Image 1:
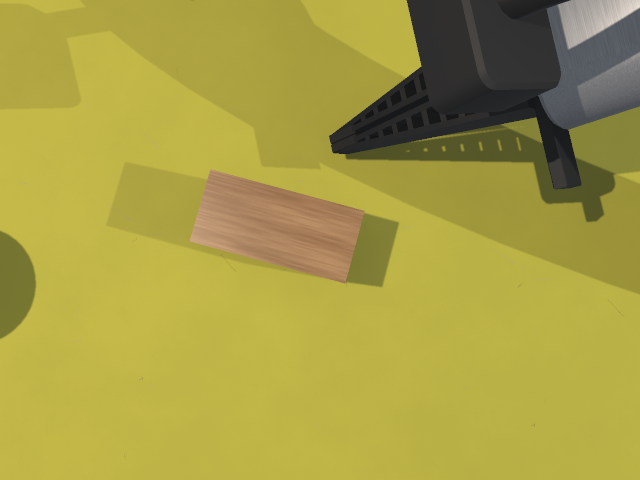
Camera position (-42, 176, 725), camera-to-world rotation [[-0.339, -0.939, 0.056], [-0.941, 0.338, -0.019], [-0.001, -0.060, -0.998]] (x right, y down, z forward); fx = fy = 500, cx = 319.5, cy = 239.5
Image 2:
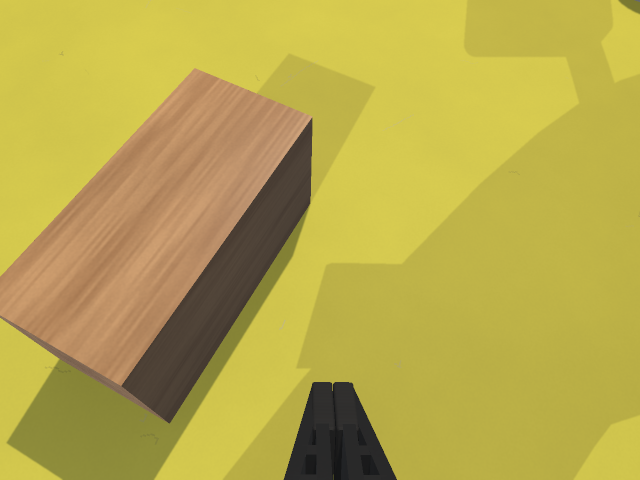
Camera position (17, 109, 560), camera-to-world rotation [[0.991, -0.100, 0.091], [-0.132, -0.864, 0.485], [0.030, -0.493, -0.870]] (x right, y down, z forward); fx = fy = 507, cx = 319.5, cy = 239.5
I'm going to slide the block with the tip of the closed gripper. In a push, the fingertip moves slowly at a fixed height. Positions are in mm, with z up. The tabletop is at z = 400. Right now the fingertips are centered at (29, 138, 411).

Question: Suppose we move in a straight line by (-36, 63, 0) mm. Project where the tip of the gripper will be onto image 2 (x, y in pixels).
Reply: (199, 230)

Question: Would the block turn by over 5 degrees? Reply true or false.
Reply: true

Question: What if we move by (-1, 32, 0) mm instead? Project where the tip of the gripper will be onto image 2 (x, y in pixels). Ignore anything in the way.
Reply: (314, 304)
